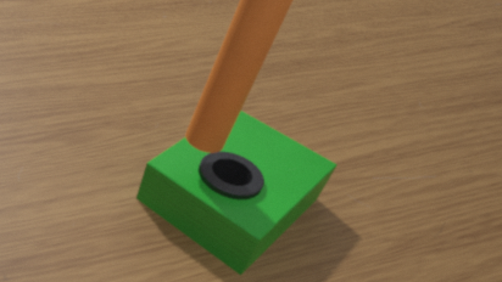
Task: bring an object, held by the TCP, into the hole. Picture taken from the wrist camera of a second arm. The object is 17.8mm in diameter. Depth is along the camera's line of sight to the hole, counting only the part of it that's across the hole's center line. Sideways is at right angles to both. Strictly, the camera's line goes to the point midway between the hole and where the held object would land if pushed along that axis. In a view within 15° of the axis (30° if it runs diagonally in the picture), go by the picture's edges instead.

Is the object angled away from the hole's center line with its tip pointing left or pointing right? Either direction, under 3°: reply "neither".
neither

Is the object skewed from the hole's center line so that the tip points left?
yes

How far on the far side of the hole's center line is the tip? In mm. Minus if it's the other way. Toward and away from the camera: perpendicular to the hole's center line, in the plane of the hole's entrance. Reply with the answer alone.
1

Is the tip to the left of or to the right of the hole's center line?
left

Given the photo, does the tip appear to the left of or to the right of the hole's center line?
left

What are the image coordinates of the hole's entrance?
x=232, y=171

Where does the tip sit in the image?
x=204, y=139

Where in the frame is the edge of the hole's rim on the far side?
x=236, y=160

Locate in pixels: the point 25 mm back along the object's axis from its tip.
x=223, y=96

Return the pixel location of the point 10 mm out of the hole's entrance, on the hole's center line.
x=239, y=155

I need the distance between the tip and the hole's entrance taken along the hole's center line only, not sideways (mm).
11

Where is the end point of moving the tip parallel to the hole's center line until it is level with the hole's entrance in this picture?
x=197, y=157

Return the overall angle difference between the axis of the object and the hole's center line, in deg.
2
